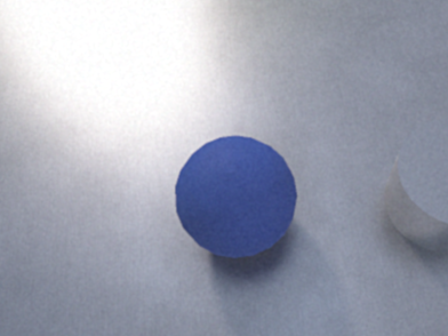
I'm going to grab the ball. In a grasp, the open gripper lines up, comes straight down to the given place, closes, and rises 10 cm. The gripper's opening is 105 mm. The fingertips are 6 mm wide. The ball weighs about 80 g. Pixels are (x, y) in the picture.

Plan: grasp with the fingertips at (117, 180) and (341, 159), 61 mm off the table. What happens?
It slips out as the fingers close.
